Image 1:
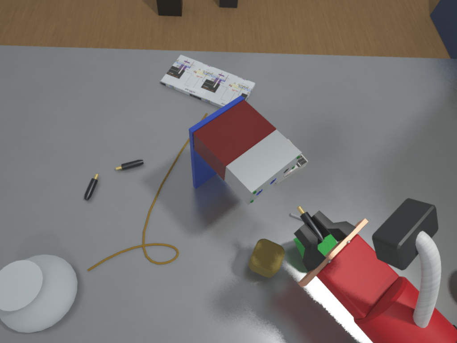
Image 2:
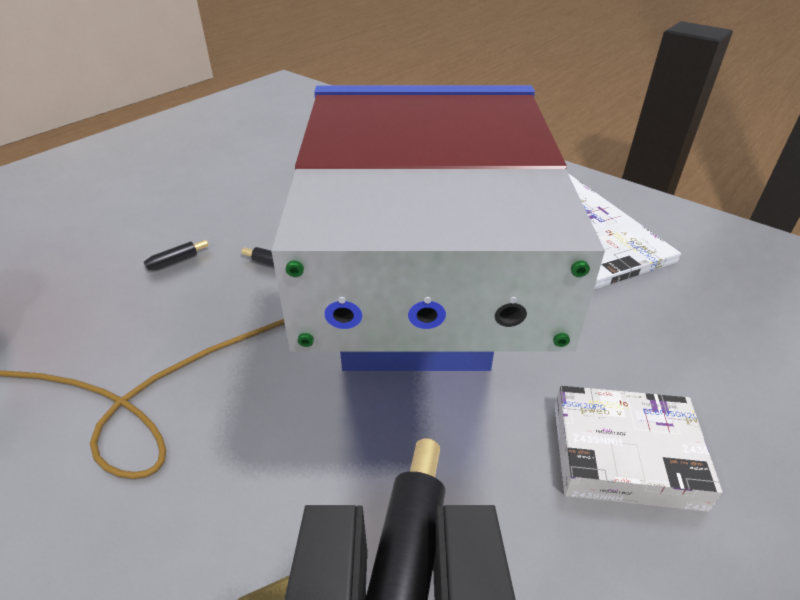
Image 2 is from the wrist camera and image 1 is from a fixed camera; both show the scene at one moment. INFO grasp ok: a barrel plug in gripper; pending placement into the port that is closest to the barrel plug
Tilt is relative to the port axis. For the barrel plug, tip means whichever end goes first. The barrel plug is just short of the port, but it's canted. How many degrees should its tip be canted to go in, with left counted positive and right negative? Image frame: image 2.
+12°
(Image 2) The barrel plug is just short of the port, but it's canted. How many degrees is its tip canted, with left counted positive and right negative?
-12°
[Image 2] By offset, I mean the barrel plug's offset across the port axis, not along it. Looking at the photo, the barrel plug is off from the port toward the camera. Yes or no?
Yes
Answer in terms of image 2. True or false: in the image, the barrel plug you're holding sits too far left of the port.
True
